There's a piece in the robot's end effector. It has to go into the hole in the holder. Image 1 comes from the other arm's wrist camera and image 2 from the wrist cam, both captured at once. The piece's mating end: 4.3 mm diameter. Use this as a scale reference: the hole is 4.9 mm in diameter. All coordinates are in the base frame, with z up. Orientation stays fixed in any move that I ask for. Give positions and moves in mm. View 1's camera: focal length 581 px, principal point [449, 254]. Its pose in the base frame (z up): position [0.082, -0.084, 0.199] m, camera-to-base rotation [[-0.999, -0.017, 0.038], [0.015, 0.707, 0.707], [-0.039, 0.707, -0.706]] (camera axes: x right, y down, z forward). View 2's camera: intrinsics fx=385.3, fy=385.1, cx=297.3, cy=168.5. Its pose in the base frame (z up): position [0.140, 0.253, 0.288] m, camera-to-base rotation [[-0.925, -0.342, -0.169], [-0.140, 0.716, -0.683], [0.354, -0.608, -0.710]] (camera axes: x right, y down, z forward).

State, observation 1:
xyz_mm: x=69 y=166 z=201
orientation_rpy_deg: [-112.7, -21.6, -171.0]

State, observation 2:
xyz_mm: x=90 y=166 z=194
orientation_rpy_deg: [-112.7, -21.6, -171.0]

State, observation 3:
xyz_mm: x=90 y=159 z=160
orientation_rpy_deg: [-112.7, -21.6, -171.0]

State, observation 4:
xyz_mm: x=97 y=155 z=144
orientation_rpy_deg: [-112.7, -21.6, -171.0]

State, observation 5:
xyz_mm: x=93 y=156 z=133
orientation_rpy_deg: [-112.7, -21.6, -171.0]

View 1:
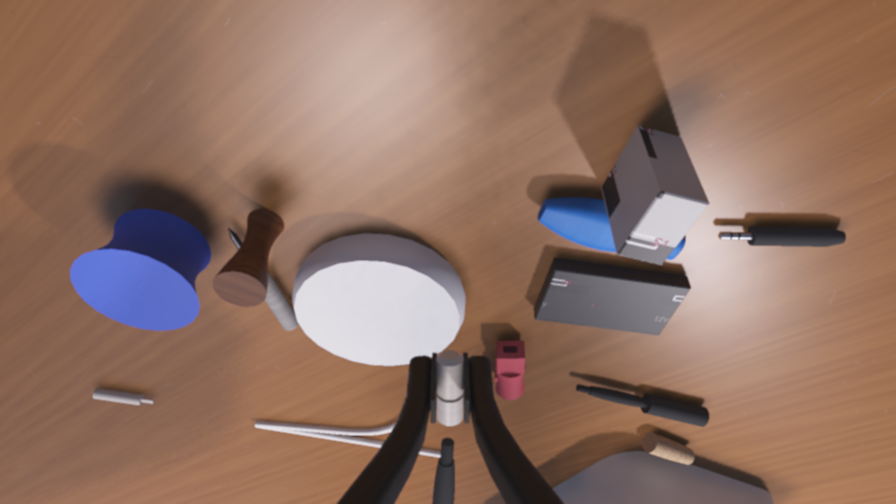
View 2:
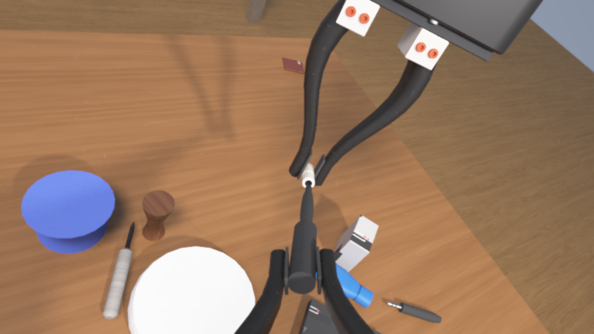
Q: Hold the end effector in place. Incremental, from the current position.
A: x=0 y=0 z=0

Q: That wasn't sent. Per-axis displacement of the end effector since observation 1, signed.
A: x=24 y=-10 z=-68

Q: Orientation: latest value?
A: [-112.7, -21.6, -171.0]

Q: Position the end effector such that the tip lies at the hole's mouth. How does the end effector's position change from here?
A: x=-1 y=-7 z=-4
